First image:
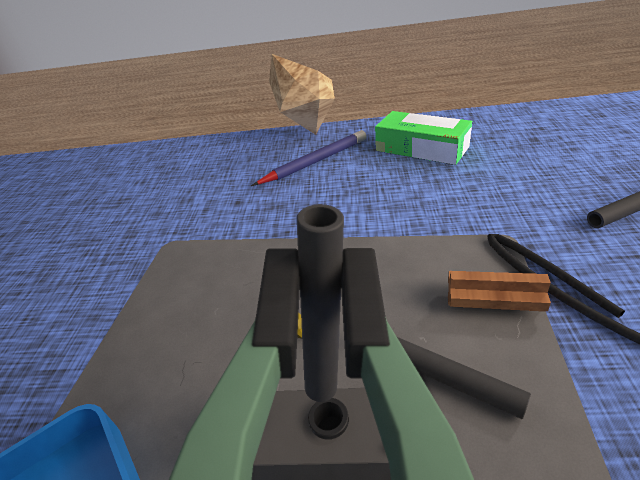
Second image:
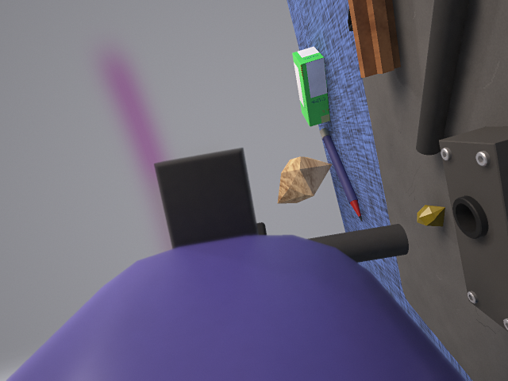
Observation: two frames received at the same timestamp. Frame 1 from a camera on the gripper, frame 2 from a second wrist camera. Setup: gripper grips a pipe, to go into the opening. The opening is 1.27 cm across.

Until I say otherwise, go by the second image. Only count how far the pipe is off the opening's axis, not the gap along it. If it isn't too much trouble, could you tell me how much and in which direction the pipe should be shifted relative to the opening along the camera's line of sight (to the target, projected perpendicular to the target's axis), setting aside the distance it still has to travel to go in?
3 mm away from the camera
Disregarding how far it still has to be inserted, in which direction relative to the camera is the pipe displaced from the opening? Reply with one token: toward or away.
toward
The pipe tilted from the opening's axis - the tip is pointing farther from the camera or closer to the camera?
farther
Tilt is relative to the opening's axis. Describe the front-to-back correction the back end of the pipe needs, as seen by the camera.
Leaning away from the camera
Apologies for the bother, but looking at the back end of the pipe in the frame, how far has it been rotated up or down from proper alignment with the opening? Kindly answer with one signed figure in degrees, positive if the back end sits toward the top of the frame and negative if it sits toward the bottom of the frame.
+6°
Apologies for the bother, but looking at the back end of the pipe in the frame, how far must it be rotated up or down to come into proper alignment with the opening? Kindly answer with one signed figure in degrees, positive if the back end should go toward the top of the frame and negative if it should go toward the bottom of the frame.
-6°
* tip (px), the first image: (320, 386)
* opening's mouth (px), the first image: (328, 415)
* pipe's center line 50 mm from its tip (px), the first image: (320, 295)
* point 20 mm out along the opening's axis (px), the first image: (322, 390)
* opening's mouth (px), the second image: (465, 218)
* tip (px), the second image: (401, 239)
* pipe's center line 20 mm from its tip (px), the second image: (351, 247)
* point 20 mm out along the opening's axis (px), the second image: (417, 231)
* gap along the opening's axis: 28 mm
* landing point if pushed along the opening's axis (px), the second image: (470, 219)
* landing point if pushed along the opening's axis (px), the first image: (328, 423)
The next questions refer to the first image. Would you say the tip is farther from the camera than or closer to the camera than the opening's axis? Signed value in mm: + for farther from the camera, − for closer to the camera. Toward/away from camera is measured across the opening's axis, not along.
-3
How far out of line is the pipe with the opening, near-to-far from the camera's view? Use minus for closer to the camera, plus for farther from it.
-3 mm
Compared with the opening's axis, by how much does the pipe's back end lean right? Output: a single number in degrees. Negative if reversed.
7
